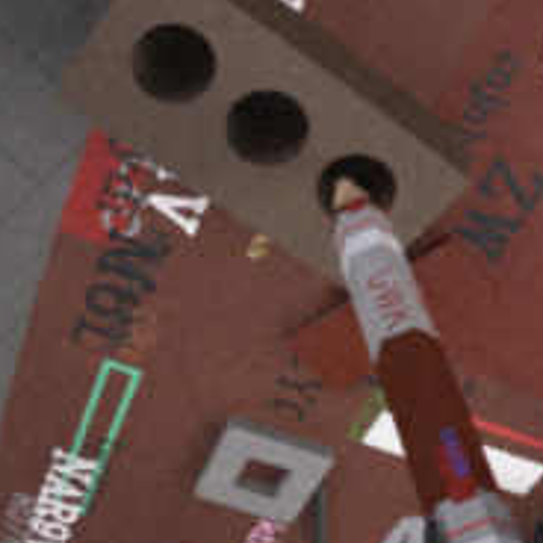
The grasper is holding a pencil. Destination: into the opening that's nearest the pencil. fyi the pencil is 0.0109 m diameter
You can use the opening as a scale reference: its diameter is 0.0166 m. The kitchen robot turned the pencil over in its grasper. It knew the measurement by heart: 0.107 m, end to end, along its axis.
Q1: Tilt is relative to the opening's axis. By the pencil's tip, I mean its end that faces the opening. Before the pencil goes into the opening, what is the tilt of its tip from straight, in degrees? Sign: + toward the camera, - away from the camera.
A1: +7.1°

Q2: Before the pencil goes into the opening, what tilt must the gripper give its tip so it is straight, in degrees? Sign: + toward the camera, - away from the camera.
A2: -7.1°

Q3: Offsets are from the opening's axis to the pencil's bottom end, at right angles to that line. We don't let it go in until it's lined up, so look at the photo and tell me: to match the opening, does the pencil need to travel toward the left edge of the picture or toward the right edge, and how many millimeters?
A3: Toward the right edge, 3.0 mm

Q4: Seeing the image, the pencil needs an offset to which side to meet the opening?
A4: The right

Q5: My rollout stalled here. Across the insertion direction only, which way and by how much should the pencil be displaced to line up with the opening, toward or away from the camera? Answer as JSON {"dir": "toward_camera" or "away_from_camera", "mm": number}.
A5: {"dir": "away_from_camera", "mm": 5.3}

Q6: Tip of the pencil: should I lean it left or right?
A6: Right.
